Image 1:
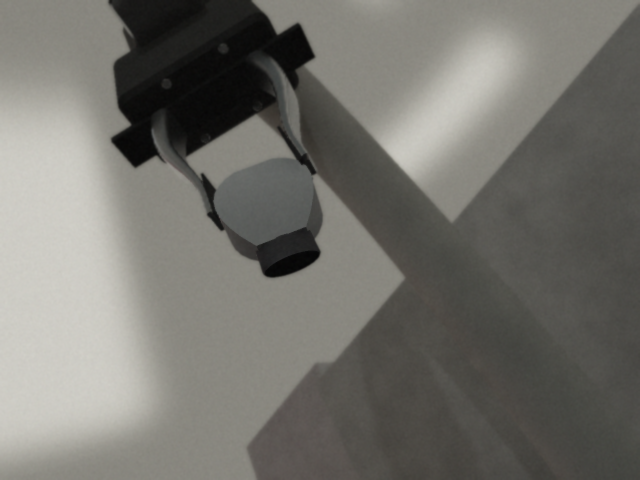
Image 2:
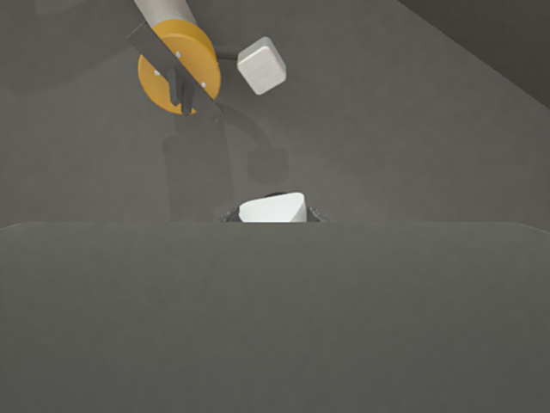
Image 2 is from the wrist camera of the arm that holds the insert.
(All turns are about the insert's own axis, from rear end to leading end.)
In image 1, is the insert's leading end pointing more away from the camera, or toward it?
Toward
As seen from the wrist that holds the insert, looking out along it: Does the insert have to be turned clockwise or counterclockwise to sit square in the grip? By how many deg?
11° clockwise
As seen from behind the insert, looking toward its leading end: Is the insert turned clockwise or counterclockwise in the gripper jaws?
Counterclockwise
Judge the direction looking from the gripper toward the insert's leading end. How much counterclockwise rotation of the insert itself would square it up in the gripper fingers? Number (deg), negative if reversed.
-11
